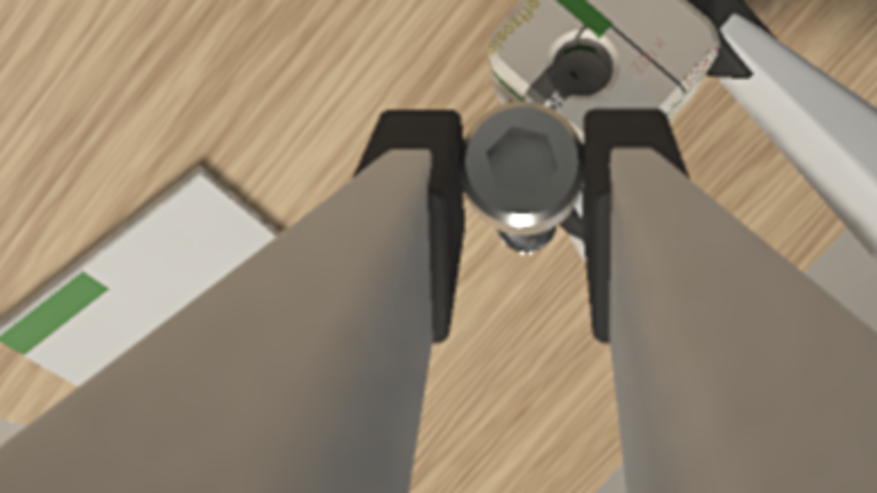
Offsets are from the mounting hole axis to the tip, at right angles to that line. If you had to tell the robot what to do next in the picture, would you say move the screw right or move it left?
I'd say move it right.

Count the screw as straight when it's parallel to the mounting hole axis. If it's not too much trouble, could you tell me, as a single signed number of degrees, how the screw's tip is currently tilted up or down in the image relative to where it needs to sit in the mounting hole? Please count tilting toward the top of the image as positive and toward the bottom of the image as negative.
-3.0°

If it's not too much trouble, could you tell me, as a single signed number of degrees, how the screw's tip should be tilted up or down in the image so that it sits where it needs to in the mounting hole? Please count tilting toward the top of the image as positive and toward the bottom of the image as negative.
+3.0°

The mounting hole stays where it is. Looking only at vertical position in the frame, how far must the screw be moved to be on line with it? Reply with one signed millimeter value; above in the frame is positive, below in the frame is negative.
+31.5 mm

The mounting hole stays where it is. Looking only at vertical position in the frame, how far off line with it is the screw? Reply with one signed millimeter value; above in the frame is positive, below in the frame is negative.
-31.5 mm

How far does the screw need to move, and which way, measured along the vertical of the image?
31.5 mm toward the top
